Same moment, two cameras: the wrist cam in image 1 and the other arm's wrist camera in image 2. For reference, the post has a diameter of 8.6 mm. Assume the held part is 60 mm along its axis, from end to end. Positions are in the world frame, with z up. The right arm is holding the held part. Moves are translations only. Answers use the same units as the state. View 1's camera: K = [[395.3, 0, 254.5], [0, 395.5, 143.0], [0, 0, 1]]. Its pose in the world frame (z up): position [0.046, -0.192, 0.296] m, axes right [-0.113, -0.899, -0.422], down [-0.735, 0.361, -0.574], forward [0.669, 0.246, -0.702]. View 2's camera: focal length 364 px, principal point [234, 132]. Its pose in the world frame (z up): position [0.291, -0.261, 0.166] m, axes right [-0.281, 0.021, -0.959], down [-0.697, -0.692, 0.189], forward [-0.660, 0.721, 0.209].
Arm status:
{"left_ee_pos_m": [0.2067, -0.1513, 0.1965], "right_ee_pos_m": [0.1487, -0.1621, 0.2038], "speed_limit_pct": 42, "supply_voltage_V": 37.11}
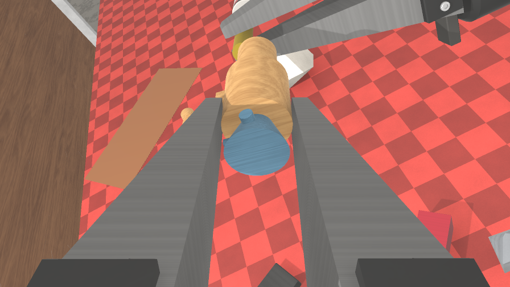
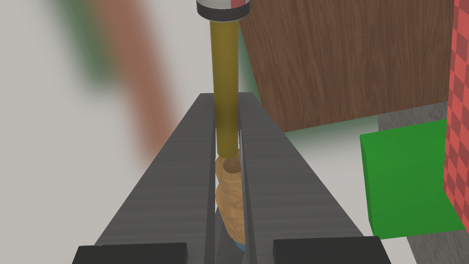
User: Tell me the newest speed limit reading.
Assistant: 42%
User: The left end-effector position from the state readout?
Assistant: [0.2067, -0.1513, 0.1965]
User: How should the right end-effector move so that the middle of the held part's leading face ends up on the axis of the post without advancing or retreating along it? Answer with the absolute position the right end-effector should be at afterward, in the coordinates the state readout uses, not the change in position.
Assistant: [0.1495, -0.1564, 0.2066]
